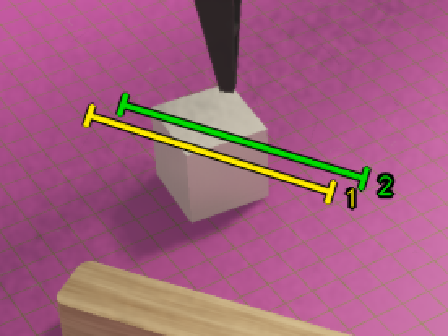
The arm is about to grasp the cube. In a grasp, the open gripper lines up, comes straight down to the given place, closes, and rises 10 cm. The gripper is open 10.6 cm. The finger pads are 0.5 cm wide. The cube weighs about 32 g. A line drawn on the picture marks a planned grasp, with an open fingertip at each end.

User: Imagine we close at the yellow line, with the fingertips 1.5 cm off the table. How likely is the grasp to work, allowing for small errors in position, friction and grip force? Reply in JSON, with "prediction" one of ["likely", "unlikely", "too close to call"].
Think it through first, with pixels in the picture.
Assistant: Open fingertips: (89, 115) and (330, 192)
Way in: clear.
The fingers overlap it by 1.8 cm from their tips.
Width at the pads: 4.2 cm
Once gripped, the pads press on it about 25° from head-on.
Weight: about 32 g
Center of mass: (210, 152), 0.1 cm horizontally from the middle of where it's gripped
The pads can hold that.
Answer: {"prediction": "likely"}
